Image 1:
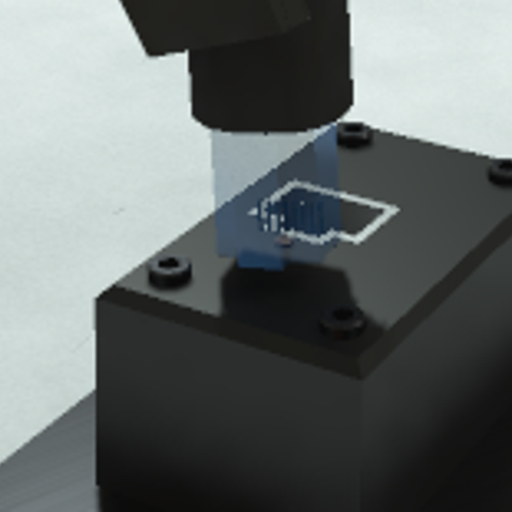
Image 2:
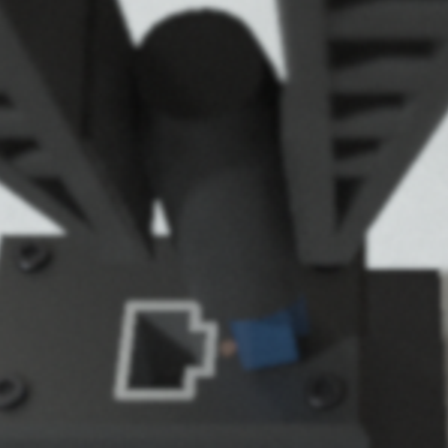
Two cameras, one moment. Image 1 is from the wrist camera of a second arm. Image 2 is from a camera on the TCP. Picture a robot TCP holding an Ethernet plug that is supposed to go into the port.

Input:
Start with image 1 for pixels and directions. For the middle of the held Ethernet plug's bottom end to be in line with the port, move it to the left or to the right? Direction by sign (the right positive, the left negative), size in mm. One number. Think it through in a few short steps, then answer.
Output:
Tip at (280,249), port at (324,211)
Gap along the axis ≈ 1.9 mm
Pushed straight in, it lands at (280,265)
Its miss has a component of 44.0 px to the left
Scale that way ≈ 9.13 px/mm
Offset = 44.0 / 9.13 = 4.8 mm
=> 4.8
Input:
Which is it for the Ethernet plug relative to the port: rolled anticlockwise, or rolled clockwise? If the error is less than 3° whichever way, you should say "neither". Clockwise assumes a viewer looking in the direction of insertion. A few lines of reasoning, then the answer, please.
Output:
Across its tip, its midline runs from (229,245) to (331,253)
Matched to the port, that would run from (234,241) to (326,257)
So it's rolled about 11° anticlockwise
=> anticlockwise
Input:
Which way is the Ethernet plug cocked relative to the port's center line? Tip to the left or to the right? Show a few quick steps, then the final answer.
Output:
Tip at (280,249)
20 mm back along its center line: (270,66)
If it were straight, that would be at (281,72)
The difference has a component of 11.9 px to the left
At about 9.58 px/mm, that's 11.9 / 9.58 = 1.2 mm
Its rear end leans asin(1.2 / 20) = 3° that way, so its tip points to the right
=> right
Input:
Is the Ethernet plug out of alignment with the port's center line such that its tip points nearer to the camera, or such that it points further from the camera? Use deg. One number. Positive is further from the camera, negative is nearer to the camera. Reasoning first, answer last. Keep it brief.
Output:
If it were straight, the Ethernet plug would be seen about 62° from end-on
It's seen about 68° from end-on
Its rear end leans 68 - 62 = 6° further from the camera, so its tip points nearer to the camera
=> -6
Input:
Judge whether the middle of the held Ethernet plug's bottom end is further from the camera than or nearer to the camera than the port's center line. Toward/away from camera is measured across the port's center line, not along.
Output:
nearer
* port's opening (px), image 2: (159,349)
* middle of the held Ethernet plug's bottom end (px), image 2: (263,325)
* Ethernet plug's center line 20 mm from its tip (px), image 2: (240,232)
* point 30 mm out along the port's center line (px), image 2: (115,180)
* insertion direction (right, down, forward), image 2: [0.00, 0.51, 0.86]
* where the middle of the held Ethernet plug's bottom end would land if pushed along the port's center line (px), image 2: (264,334)
